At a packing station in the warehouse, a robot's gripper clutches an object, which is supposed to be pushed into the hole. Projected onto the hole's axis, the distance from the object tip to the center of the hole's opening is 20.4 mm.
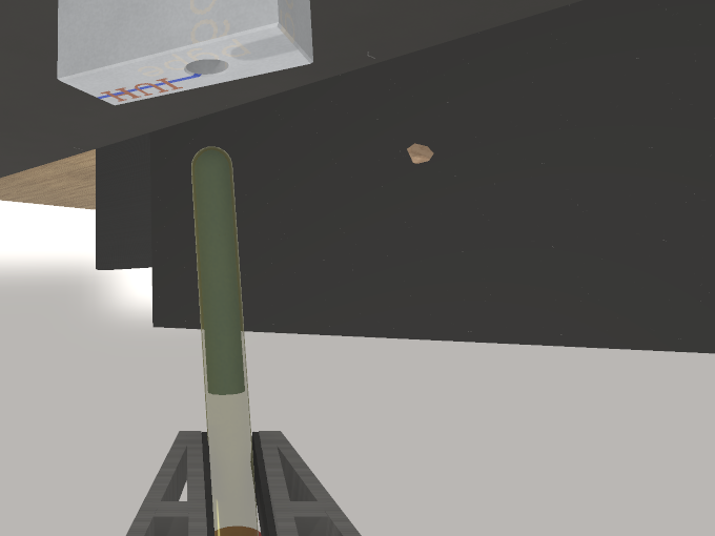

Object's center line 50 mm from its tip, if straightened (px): (217, 368)
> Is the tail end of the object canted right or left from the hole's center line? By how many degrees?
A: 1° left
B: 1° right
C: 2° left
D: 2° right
D
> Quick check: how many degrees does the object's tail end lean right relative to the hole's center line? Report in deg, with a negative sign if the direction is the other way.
2
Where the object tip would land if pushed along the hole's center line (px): (208, 64)
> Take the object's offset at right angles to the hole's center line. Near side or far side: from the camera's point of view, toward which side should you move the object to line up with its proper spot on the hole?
Far side
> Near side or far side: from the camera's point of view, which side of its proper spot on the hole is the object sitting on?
Near side
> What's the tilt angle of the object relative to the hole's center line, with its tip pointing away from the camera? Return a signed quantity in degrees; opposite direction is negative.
-1
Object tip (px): (210, 147)
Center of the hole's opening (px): (207, 68)
